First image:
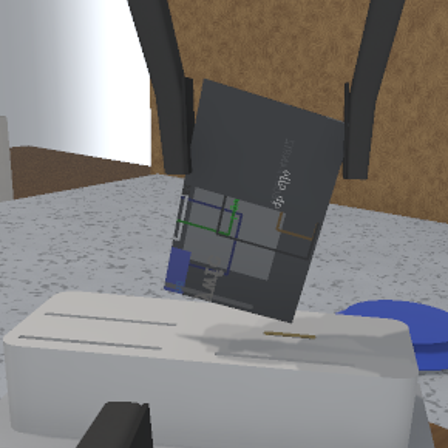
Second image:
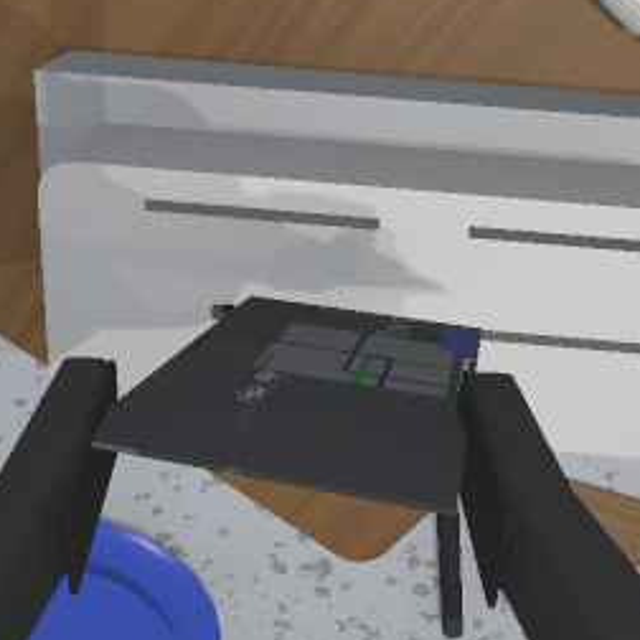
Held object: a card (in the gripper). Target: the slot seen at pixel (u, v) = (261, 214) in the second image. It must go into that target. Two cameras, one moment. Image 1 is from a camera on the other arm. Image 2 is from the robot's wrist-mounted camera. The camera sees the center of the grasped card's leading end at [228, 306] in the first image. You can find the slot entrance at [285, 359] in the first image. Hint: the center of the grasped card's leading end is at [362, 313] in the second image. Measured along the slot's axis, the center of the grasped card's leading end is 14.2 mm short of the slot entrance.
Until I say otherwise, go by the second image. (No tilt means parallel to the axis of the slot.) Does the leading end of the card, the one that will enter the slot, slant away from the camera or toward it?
away
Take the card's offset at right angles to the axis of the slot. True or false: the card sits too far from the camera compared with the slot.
True
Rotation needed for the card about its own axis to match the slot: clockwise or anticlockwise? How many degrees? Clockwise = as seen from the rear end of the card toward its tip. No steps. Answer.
1.2° clockwise
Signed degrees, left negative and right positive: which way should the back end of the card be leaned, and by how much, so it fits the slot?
+11.9°
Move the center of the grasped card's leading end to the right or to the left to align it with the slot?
left
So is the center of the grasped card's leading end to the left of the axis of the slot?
no
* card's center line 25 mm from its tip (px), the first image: [241, 253]
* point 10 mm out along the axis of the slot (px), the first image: [286, 336]
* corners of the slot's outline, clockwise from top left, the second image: [144, 199], [380, 218], [378, 230], [145, 210]
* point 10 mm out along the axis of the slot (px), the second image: [257, 229]
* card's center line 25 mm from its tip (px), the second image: [341, 344]
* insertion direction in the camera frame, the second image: [0.06, -0.42, 0.91]
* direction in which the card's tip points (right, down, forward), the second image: [0.25, -0.23, 0.94]
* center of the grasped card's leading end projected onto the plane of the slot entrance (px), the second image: [361, 287]
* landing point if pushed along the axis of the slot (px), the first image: [227, 338]
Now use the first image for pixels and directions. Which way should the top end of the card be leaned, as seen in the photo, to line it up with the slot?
Left
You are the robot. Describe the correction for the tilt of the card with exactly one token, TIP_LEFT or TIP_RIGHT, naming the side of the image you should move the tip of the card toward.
TIP_RIGHT
